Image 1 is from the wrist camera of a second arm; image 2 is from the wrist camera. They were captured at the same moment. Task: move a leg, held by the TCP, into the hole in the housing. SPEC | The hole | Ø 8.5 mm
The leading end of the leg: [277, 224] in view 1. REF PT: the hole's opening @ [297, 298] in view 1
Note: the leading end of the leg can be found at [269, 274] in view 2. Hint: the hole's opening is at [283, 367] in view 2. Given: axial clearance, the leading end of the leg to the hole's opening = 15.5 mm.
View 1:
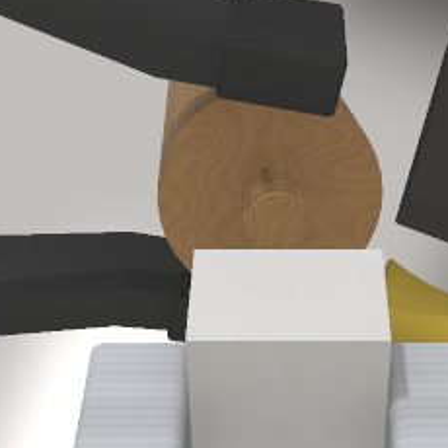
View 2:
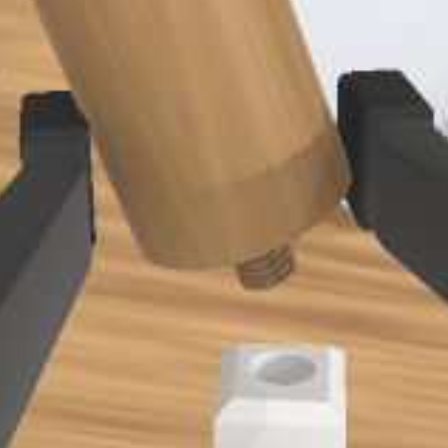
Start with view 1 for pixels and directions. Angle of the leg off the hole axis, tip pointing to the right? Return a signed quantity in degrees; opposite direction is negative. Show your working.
Tip at [277, 224]
50 mm back along its center line: [253, 122]
If it were straight, that would be at [279, 23]
The difference has a component of 27.0 px to the left
At about 6.52 px/mm, that's 27.0 / 6.52 = 4.1 mm
Its tail end leans asin(4.1 / 50) = 5° that way, so its tip points to the right
Answer: 5

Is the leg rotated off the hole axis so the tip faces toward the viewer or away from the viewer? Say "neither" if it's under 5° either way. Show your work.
Tip at [277, 224]
50 mm back along its center line: [253, 122]
If it were straight, that would be at [279, 23]
The difference has a component of 90.6 px away from the viewer
At about 5.65 px/mm, that's 90.6 / 5.65 = 16.0 mm
Its tail end leans asin(16.0 / 50) = 19° that way, so its tip points toward the viewer
Answer: Toward

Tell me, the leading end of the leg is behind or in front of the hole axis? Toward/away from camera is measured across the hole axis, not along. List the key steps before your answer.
View 1: tip at [277, 224], hole at [297, 298]
View 2: tip at [269, 274], hole at [283, 367]
Let g be the gap along the axis, d the offset away from view 1's camera, and s the offset to the right in view 1
s ≈ -2.2 mm
In view 1 it looks 8.7 mm out along the axis: 0.65 g - 0.76 d - 0.01 s = 8.7
In view 2 it looks 12.1 mm out along the axis: 0.85 g + 0.01 d + 0.53 s = 12.1
Solving: g = 15.6 mm, d = 1.9 mm
Answer: Behind
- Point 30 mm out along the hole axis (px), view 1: [295, 143]
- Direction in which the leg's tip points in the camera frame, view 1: [0.08, 0.30, -0.95]
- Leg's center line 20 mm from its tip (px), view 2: [218, 144]
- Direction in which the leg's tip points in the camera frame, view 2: [0.39, 0.82, 0.43]
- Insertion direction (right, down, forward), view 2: [0.06, 0.89, 0.44]
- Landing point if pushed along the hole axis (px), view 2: [268, 375]
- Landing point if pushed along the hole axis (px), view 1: [276, 311]

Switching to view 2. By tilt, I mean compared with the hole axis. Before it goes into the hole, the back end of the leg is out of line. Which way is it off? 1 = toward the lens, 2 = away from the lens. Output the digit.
1

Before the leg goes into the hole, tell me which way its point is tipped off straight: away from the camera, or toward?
Away
